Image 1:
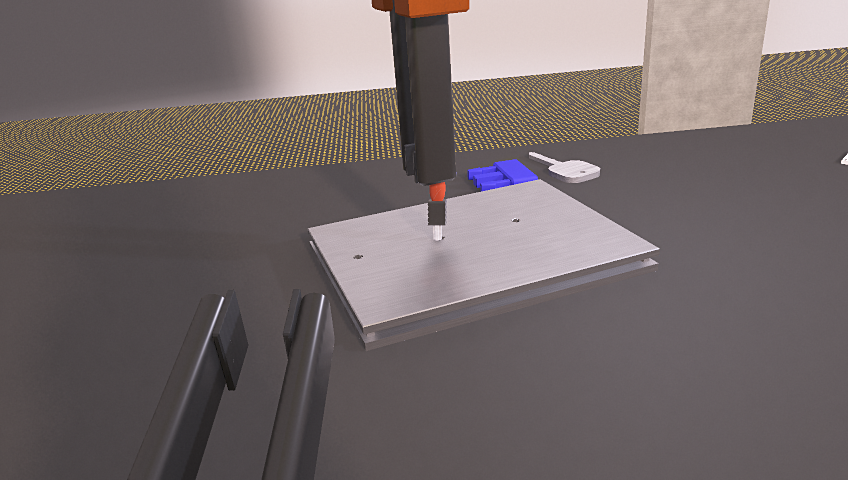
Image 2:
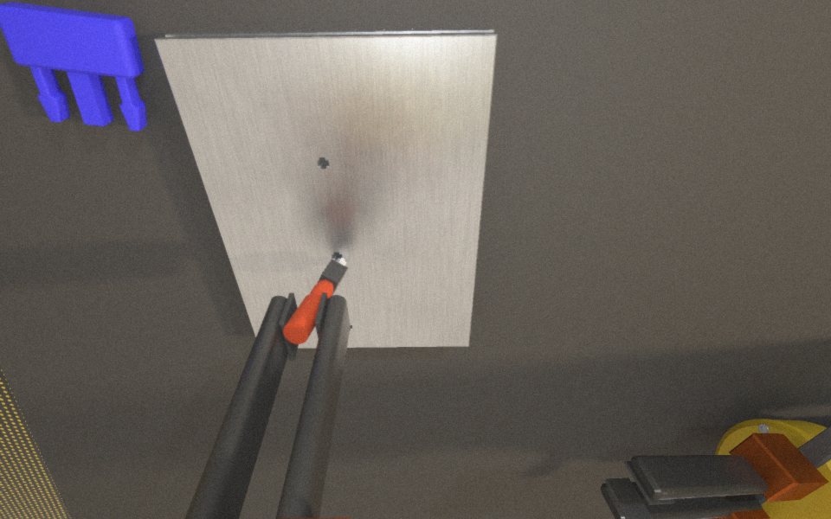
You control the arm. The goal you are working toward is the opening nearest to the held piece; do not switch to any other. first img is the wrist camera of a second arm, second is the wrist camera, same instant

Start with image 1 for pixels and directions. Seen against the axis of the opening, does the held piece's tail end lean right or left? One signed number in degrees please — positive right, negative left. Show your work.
Tip at [437, 239]
20 mm back along its center line: [437, 196]
If it were straight, that would be at [434, 199]
The difference has a component of 2.8 px right
At about 2.22 px/mm, that's 2.8 / 2.22 = 1.3 mm
Its tail end leans asin(1.3 / 20) = 4° that way, so its tip points left
Answer: 4
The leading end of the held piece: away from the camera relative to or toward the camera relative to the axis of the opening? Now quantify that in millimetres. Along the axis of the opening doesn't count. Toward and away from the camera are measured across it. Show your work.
Image 1: tip at [437, 239], opening at [440, 237]
Image 2: tip at [341, 261], opening at [336, 256]
Let g be the gap along the axis, d the offset away from image 1's camera, and s the offset to the right in image 1
s ≈ -1.3 mm
In image 1 it looks -0.6 mm out along the axis: 0.9 g + 0.43 d = -0.6
In image 2 it looks 2.4 mm across the axis (right is positive): -1.0 d + 0.05 s = 2.4
Solving: g = 0.5 mm, d = -2.5 mm
Answer: Toward, 2.5 mm
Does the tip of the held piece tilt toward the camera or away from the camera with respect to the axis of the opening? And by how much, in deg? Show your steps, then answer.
If it were straight, the held piece would be seen about 65° from end-on
It's seen about 76° from end-on
Its tail end leans 76 - 65 = 11° away from the camera, so its tip points toward the camera
Answer: Toward, 11°
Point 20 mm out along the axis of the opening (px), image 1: [437, 198]
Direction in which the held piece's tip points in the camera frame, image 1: [0.01, 0.97, 0.24]
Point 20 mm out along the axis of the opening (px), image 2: [328, 289]
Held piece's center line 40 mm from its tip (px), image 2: [302, 322]
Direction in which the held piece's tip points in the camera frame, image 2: [0.17, -0.48, 0.86]
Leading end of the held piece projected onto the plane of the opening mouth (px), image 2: [342, 260]
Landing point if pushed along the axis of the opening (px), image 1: [437, 240]
